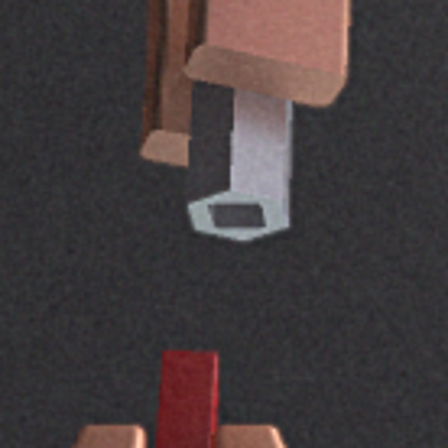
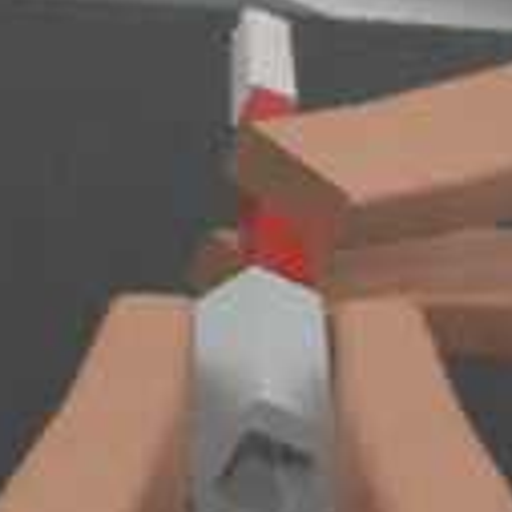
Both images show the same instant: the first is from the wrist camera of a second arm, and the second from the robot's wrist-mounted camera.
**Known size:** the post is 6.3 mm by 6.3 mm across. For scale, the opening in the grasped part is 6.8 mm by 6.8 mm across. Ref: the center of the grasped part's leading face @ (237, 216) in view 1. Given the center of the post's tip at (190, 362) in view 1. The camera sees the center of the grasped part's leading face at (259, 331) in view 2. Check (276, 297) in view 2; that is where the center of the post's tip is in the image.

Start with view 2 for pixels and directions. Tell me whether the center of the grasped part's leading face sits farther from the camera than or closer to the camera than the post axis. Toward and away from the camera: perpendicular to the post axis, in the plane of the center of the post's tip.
Closer
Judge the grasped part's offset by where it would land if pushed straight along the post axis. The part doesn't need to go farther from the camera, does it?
Yes, it does.
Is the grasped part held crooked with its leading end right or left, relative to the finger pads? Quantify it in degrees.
Left, 2°
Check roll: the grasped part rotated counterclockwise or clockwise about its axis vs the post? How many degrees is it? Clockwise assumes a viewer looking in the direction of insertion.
Clockwise, 5°
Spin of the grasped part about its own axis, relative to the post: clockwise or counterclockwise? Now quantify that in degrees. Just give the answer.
Clockwise, 5°
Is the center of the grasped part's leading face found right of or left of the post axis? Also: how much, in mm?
Left, 2.0 mm
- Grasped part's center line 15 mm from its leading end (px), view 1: (241, 115)
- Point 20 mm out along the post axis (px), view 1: (199, 213)
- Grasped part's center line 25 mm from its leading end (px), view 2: (264, 450)
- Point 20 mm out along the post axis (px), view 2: (282, 376)
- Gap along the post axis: 22.0 mm
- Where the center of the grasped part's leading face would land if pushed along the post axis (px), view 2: (255, 248)
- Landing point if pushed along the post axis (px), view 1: (229, 377)
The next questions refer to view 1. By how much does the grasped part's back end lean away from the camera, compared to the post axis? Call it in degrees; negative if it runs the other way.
0
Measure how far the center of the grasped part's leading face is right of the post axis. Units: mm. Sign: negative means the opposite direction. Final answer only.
4.8
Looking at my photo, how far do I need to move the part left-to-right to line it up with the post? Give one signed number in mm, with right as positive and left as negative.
-4.8 mm
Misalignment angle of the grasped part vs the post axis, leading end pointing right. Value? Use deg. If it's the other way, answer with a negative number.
0
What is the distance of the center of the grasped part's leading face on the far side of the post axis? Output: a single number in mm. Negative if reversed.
4.0
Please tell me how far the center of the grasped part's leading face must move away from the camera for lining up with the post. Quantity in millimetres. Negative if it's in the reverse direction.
-4.0
